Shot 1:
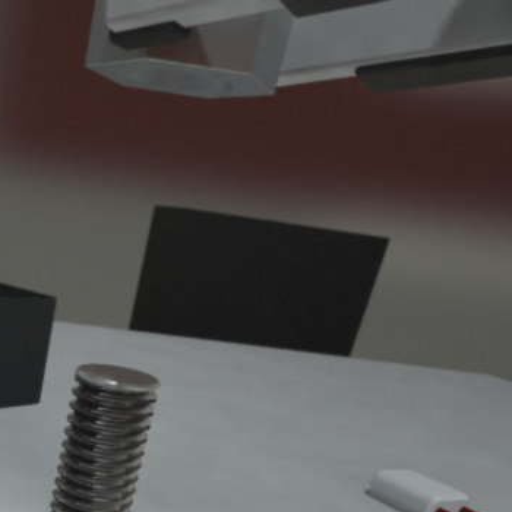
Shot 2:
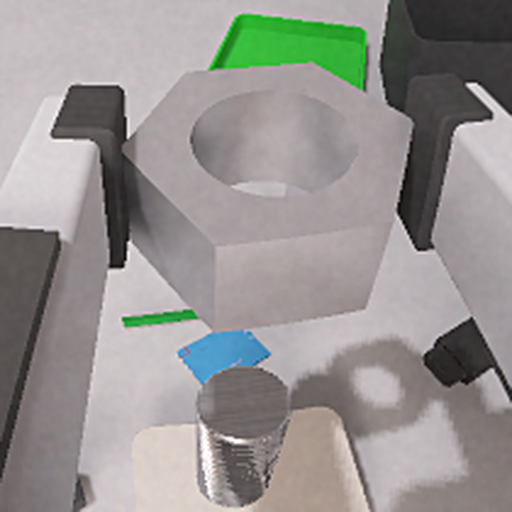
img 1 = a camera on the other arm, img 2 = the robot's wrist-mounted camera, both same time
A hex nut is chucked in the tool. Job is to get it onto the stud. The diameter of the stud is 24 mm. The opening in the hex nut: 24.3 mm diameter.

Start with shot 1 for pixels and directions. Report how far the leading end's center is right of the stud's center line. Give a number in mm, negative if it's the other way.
-0.1
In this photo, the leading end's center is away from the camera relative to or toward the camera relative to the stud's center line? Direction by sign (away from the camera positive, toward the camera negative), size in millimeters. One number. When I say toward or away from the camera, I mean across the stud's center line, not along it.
0.0
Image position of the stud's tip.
(118, 373)
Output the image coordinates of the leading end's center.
(179, 80)
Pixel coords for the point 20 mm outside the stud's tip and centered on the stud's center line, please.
(134, 297)
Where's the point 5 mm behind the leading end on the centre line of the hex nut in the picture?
(184, 55)
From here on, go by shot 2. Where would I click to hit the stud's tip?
(244, 402)
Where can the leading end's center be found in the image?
(265, 230)
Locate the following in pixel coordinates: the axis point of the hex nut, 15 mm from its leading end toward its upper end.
(272, 165)
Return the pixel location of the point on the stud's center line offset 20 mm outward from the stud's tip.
(249, 366)
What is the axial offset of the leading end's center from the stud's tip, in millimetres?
68.7 mm
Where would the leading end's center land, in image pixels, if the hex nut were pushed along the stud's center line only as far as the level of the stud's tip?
(244, 401)
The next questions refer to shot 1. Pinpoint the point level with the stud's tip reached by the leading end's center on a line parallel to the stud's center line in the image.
(118, 373)
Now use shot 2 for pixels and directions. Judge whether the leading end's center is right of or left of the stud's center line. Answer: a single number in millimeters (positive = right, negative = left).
0.0
